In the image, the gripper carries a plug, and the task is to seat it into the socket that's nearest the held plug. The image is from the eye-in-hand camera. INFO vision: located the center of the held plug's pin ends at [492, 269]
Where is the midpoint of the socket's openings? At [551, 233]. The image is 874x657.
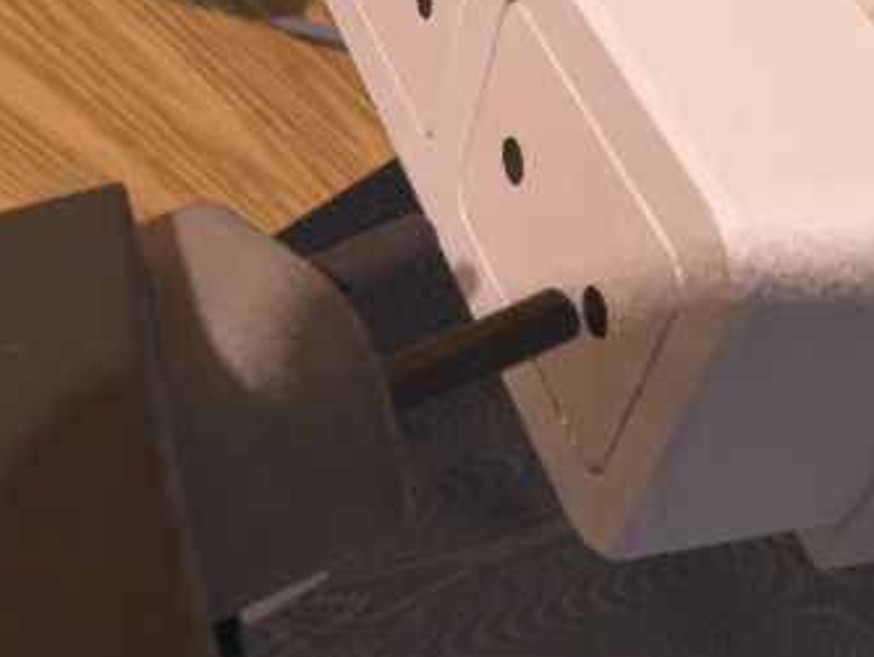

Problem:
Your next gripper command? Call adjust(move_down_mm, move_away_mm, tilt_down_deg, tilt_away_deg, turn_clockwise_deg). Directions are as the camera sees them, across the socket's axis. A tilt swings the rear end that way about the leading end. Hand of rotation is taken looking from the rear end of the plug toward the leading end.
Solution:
adjust(-2.4, 13.6, -14, 6, 26)
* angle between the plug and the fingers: 71 degrees
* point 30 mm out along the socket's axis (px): [235, 280]
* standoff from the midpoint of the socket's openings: 12 mm
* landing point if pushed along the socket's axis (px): [626, 249]
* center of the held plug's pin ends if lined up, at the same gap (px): [431, 251]
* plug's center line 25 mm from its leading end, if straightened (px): [195, 314]
